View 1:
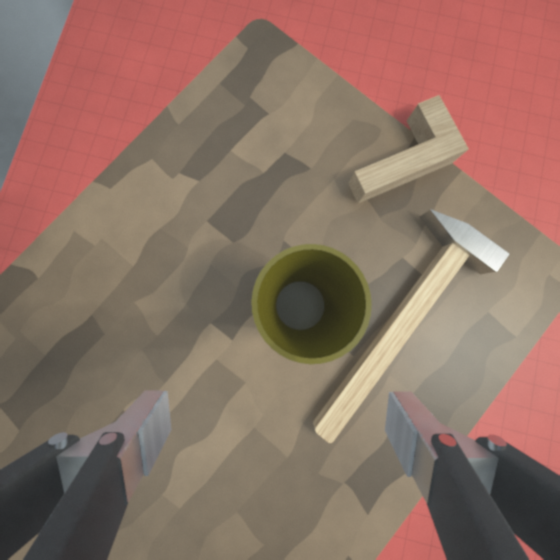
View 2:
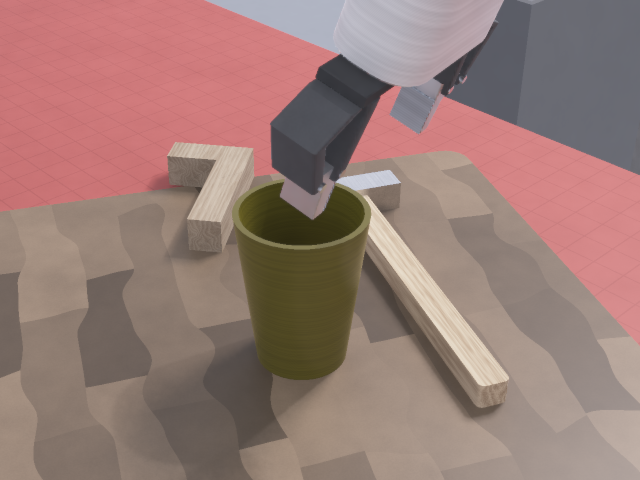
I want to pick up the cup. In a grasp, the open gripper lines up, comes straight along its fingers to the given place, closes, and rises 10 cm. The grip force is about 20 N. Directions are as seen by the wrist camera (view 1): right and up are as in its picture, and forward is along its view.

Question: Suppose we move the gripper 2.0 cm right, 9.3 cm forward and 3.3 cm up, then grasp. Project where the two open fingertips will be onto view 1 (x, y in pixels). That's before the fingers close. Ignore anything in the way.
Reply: [246, 306] and [365, 307]

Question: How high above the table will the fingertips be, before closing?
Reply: 6.1 cm

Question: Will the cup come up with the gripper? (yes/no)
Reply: yes
